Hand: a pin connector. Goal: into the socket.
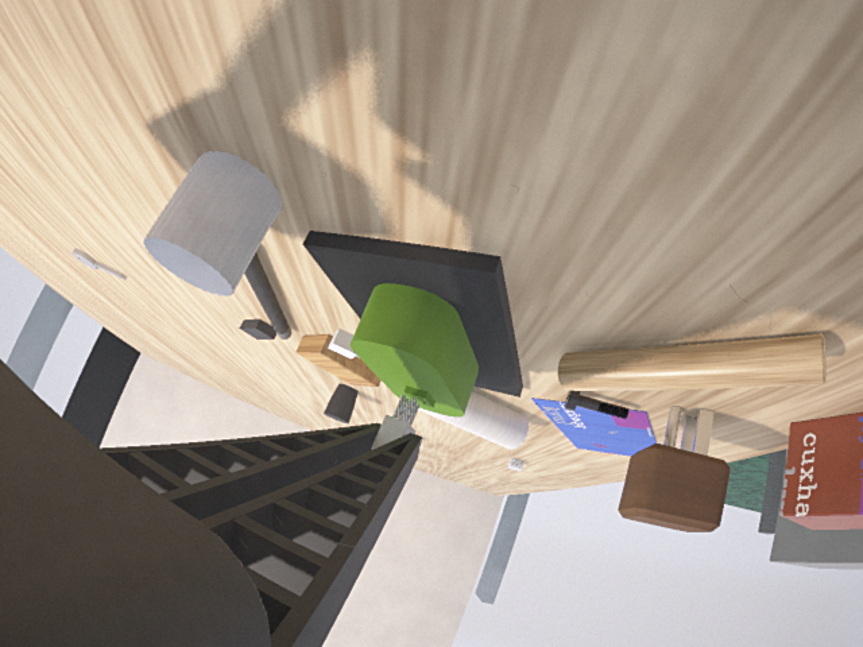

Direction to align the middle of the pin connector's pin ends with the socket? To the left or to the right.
Right

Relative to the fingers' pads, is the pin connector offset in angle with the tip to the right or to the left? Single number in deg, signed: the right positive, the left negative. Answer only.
3

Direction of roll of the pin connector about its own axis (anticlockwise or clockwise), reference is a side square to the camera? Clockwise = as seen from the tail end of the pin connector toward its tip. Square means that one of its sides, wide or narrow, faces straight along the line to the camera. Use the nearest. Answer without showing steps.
Anticlockwise

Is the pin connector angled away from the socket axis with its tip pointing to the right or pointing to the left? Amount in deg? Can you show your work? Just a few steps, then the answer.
Tip at [411, 399]
10 mm back along its center line: [400, 426]
If it were straight, that would be at [401, 426]
The difference has a component of 1.4 px to the left
At about 2.95 px/mm, that's 1.4 / 2.95 = 0.5 mm
Its tail end leans asin(0.5 / 10) = 3° that way, so its tip points to the right
Answer: Right, 3°

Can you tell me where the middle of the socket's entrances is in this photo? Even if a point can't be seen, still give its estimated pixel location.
[418, 400]

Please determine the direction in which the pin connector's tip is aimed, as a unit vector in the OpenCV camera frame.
[0.37, -0.85, 0.37]

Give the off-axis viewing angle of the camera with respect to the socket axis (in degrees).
78°

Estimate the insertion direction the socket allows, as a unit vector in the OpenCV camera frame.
[0.32, -0.87, 0.37]

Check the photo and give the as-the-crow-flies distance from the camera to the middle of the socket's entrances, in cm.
16.7 cm

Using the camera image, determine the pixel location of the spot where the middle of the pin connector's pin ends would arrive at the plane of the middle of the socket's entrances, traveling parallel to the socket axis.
[413, 394]
